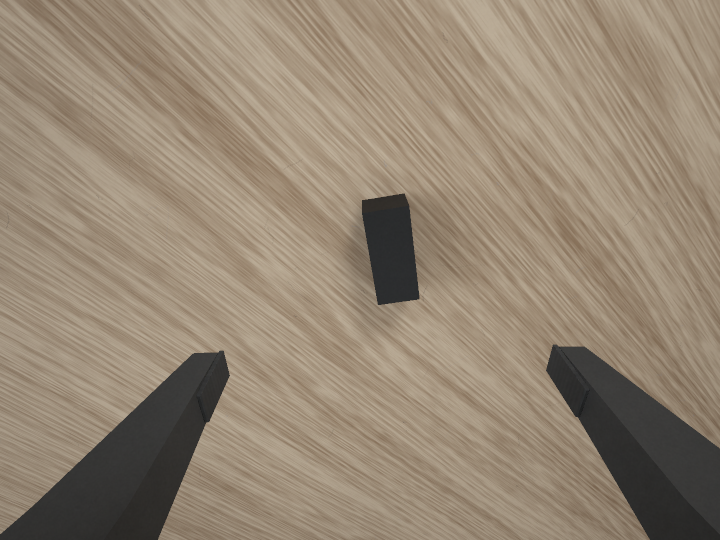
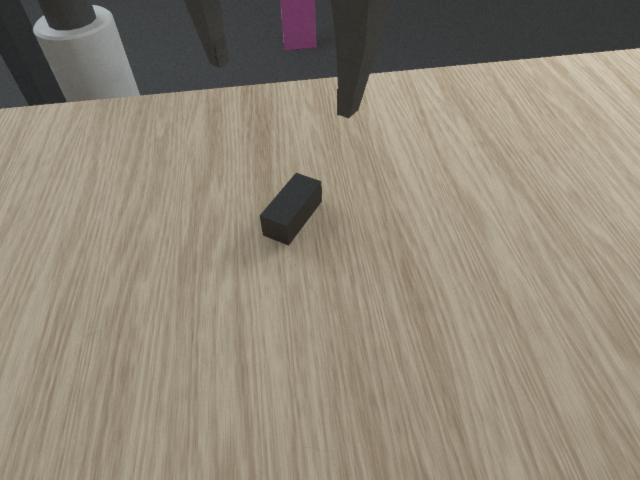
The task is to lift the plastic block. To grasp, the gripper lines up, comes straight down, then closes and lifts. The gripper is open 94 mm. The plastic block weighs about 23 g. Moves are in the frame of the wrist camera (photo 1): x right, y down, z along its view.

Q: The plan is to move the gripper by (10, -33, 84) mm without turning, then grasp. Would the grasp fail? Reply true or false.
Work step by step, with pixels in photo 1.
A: Open fingertips: (303, 258) and (484, 255)
Their height above the table: 16 mm
Way in: clear.
The fingers overlap it by 6 mm from their tips.
Width at the pads: 23 mm
Once gripped, the pads press on it about 5° from head-on.
Weight: about 23 g
Center of mass: (391, 250), 2 mm horizontally from the middle of where it's gripped
The pads can hold that.
Answer: false

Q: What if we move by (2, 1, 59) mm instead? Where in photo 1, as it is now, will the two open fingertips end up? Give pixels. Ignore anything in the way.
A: (279, 331) and (486, 327)

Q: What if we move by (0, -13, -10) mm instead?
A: (213, 323) and (569, 316)

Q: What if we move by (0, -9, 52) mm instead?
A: (269, 312) and (487, 308)

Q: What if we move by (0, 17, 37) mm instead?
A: (261, 381) and (500, 377)
